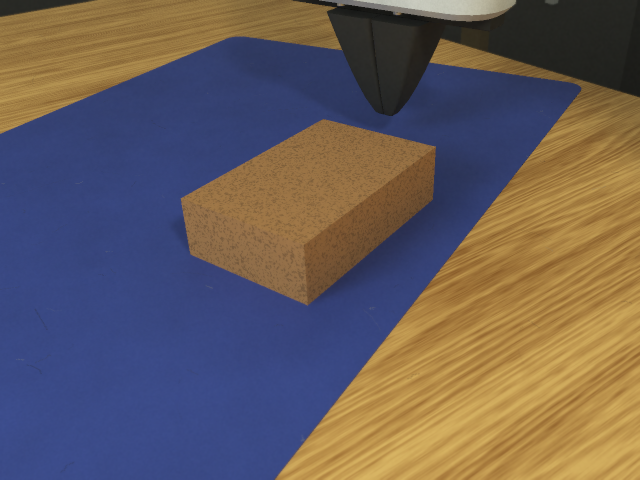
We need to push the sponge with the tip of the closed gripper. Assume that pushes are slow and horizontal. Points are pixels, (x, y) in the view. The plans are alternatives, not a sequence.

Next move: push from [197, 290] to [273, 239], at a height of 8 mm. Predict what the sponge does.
It slides along with almost no turn.

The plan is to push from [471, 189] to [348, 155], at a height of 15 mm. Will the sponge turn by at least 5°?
Yes.

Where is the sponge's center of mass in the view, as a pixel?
[316, 199]

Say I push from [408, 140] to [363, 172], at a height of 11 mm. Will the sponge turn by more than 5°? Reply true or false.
false

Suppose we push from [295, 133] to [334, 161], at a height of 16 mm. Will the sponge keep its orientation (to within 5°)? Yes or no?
No

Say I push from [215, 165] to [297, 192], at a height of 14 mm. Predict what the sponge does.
It slides along with almost no turn.

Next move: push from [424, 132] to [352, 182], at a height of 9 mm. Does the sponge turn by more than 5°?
No

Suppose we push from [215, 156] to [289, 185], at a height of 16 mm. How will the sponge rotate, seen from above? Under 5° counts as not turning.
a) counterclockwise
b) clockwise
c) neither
c

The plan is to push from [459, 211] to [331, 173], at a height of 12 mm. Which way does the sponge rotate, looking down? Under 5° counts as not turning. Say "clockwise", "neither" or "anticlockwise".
anticlockwise

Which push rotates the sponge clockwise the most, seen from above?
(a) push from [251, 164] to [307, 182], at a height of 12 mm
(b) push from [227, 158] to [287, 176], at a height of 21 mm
(a)

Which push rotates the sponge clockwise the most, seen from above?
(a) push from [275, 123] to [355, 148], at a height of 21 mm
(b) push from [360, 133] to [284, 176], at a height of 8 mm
(a)
